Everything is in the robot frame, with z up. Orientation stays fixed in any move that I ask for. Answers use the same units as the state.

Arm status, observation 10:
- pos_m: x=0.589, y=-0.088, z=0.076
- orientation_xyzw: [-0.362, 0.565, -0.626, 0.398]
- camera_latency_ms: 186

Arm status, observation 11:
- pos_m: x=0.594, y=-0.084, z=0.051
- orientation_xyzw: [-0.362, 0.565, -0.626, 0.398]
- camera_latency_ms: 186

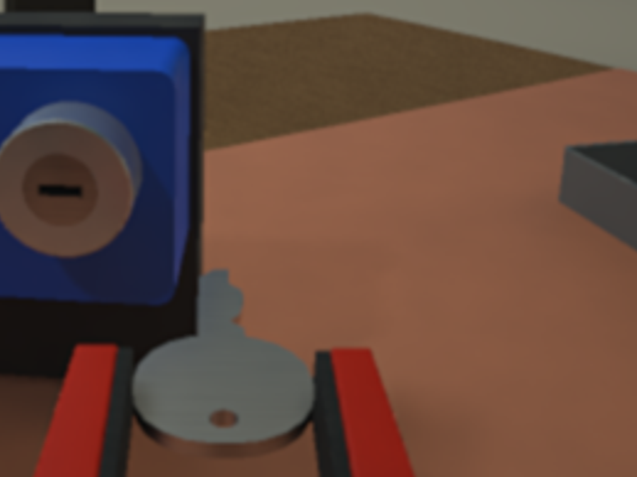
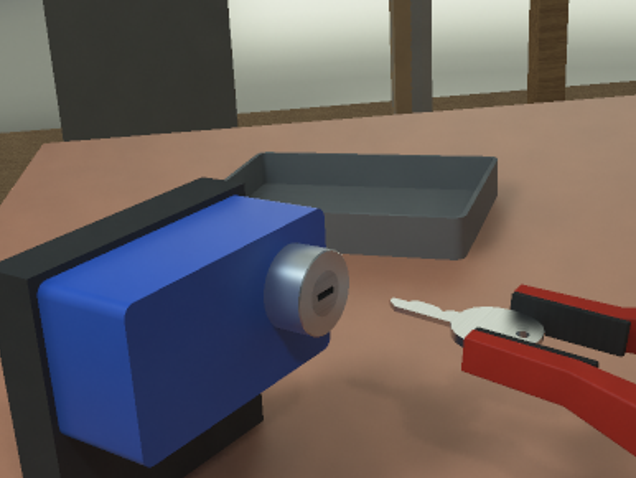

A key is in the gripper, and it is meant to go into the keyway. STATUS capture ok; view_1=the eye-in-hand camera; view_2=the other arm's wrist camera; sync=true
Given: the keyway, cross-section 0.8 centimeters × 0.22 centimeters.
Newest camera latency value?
186 ms
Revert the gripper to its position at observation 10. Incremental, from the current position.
x=-0.005, y=-0.004, z=0.025
